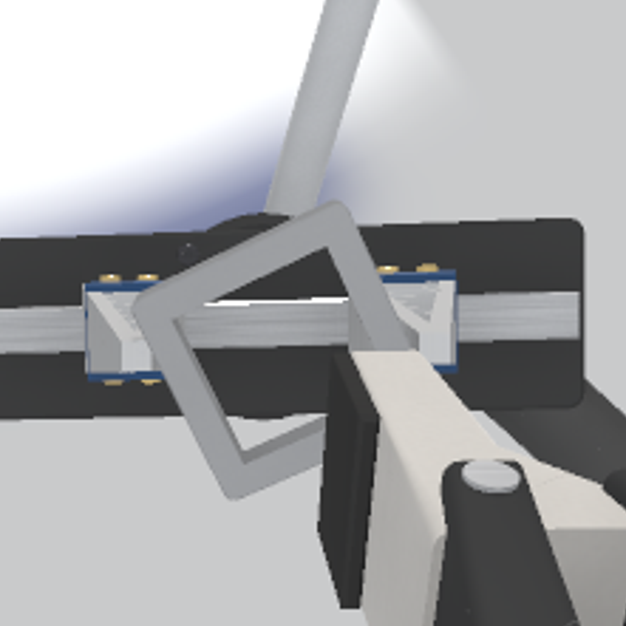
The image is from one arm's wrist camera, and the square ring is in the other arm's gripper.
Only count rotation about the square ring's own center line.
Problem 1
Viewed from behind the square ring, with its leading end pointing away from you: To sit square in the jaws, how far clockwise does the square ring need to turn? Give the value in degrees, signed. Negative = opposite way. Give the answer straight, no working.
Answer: -24
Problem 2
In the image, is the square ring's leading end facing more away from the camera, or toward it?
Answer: Toward
